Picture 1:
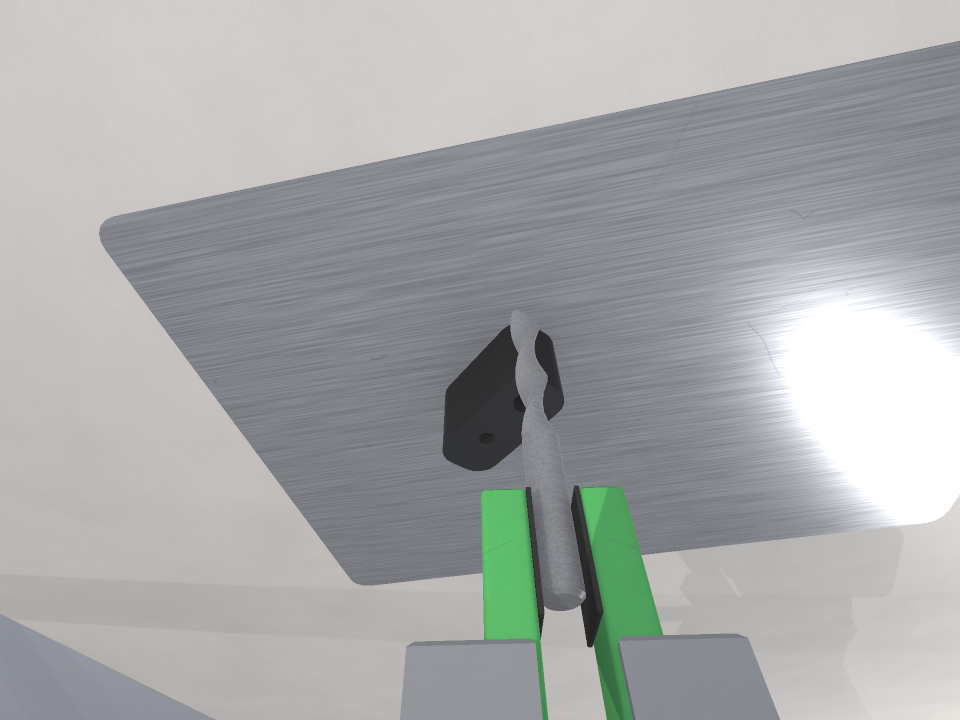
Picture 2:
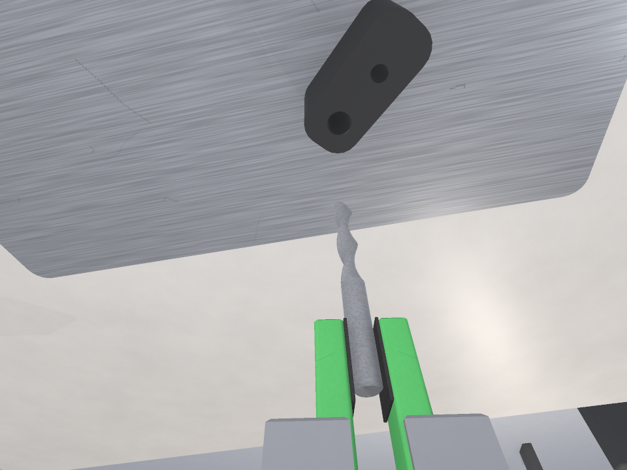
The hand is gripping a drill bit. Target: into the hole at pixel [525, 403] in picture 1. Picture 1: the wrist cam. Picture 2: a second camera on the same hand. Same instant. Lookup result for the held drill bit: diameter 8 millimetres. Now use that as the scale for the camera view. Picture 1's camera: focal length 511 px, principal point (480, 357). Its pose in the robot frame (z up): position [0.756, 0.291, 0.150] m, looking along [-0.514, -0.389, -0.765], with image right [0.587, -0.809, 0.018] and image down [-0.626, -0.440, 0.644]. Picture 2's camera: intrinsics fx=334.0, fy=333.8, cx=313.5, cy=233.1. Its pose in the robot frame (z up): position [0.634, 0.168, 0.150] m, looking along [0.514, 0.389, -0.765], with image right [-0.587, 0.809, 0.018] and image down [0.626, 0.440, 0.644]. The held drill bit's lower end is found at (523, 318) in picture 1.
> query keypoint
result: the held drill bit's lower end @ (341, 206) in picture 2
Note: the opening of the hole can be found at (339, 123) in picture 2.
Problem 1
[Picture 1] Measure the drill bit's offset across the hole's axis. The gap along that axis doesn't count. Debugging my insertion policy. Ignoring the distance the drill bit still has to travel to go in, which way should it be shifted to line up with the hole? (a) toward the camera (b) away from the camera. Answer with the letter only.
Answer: b
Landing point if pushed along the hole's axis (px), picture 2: (341, 204)
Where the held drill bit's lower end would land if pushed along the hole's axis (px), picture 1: (522, 315)
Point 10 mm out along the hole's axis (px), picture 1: (528, 426)
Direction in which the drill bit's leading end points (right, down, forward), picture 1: [-0.02, -0.64, 0.76]
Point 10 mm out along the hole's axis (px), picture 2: (341, 134)
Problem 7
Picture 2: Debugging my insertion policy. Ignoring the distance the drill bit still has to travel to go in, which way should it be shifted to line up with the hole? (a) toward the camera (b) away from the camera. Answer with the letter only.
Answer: a
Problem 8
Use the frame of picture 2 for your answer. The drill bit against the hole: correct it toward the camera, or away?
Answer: toward the camera
